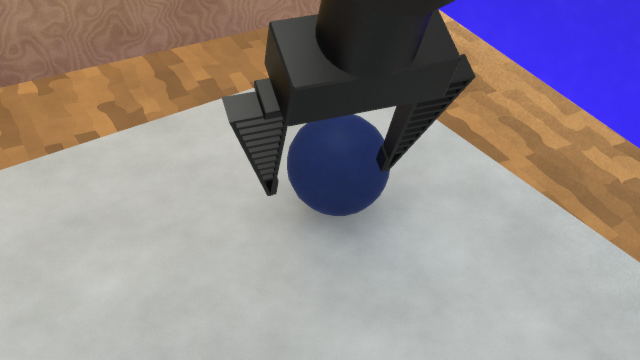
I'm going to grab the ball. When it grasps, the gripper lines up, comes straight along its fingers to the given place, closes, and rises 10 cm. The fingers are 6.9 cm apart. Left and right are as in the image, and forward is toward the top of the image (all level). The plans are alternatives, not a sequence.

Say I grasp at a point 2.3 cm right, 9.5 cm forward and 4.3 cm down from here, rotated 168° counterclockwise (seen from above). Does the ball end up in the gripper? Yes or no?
No

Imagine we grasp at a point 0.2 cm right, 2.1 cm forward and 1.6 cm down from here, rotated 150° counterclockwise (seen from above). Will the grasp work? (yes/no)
no

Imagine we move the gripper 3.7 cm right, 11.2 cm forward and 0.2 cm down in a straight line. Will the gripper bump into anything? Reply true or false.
true

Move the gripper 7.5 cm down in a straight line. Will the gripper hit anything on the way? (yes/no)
yes
